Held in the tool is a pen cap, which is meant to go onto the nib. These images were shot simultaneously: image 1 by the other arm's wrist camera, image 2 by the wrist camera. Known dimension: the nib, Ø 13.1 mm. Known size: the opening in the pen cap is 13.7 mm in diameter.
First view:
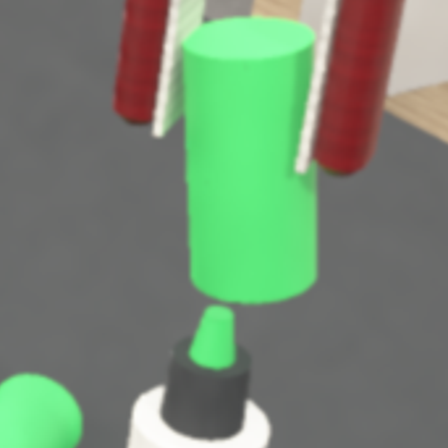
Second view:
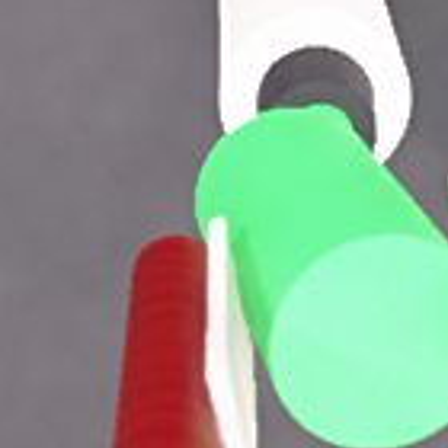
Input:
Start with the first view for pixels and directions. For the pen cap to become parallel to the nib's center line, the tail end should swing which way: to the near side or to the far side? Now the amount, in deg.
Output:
2° to the near side
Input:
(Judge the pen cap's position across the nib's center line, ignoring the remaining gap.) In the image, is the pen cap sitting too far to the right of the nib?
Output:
Yes
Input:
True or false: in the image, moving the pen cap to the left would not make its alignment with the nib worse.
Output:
True
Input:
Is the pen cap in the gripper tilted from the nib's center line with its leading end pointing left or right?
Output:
right
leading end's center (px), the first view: (253, 276)
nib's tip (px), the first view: (219, 313)
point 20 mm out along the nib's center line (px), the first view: (239, 190)
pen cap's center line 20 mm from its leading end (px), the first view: (250, 146)
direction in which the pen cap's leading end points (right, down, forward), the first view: [0.08, 0.90, 0.43]
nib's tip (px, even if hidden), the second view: (324, 160)
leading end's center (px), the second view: (287, 196)
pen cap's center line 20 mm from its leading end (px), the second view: (335, 270)
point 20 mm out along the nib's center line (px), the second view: (336, 238)
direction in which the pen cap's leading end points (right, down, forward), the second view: [-0.15, -0.24, 0.96]
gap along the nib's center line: 7.2 mm
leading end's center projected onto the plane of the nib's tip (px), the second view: (284, 169)
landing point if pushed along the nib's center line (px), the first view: (246, 320)
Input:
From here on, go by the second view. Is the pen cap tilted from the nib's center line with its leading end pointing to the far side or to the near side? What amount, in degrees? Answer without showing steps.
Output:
1° to the far side
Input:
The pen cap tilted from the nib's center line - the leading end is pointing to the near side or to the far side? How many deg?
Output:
1° to the far side
